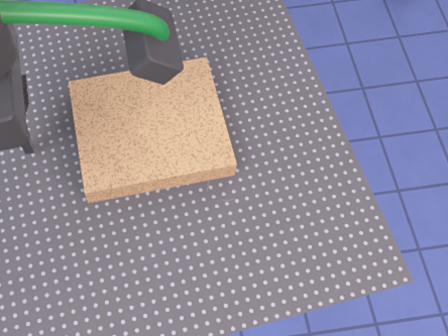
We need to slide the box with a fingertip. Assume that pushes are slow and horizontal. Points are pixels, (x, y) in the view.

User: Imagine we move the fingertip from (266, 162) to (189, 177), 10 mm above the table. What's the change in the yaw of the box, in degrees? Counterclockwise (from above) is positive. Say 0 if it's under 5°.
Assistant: -19

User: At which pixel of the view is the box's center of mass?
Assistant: (149, 127)
